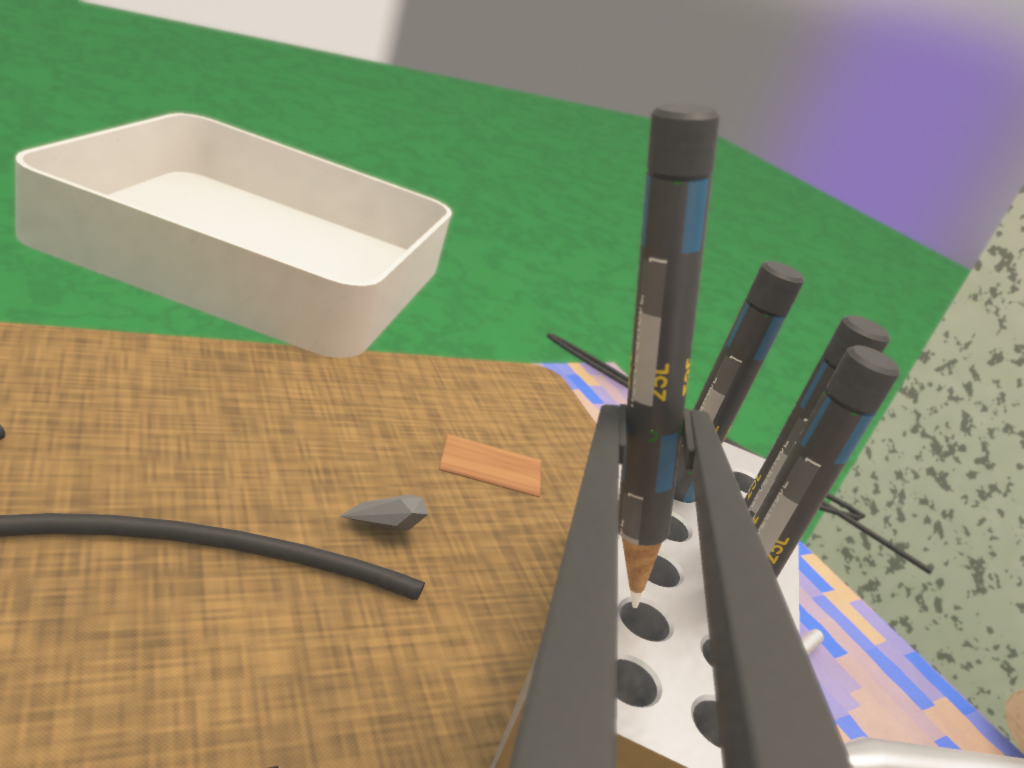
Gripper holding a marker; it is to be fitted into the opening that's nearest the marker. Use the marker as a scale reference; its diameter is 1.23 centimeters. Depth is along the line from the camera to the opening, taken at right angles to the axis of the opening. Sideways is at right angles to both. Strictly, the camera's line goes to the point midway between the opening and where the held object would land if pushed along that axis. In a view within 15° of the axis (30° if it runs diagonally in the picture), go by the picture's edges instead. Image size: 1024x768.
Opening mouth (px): [646, 618]
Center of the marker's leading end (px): [634, 606]
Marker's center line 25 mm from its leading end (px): [643, 524]
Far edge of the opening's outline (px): [653, 603]
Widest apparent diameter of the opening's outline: 54 px
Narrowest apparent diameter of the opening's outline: 33 px
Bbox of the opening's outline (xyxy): [621, 598, 670, 639]
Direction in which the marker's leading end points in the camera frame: [-0.01, 0.89, 0.46]
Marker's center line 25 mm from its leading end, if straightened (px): [673, 530]
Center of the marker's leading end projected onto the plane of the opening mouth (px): [632, 611]
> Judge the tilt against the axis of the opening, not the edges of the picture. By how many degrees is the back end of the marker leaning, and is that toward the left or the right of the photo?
15°, toward the left.
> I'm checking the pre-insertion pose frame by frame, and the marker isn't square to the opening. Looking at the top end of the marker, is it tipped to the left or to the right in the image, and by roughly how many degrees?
To the left, about 15°
